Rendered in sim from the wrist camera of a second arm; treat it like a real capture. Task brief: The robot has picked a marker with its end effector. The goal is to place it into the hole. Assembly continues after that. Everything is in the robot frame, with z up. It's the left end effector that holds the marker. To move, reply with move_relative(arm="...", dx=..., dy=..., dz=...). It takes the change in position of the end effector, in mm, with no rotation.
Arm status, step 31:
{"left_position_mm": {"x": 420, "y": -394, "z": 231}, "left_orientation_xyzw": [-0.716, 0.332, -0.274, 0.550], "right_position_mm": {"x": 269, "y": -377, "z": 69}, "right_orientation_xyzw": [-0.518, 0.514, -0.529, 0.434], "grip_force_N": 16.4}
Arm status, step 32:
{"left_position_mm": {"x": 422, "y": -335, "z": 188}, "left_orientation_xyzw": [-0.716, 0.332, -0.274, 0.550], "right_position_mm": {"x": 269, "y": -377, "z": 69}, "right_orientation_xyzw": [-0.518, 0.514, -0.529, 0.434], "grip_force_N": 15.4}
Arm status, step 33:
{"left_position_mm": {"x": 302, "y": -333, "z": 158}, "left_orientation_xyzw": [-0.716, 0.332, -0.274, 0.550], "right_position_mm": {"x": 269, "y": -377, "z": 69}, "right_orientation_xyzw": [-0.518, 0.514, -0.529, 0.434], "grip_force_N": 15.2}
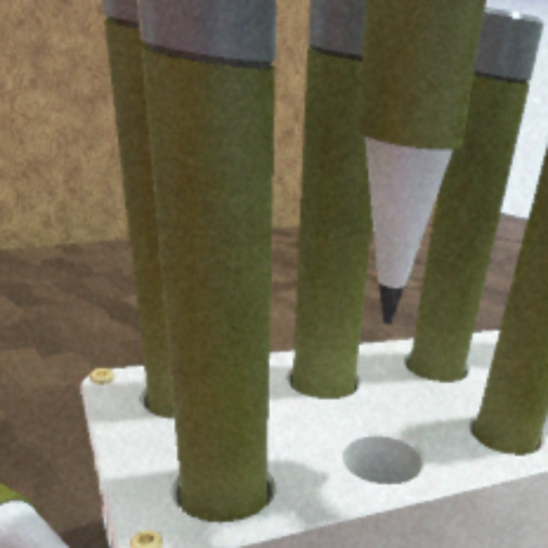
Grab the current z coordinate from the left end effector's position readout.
158 mm

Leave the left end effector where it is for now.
move_relative(arm="left", dx=0, dy=0, dz=0)
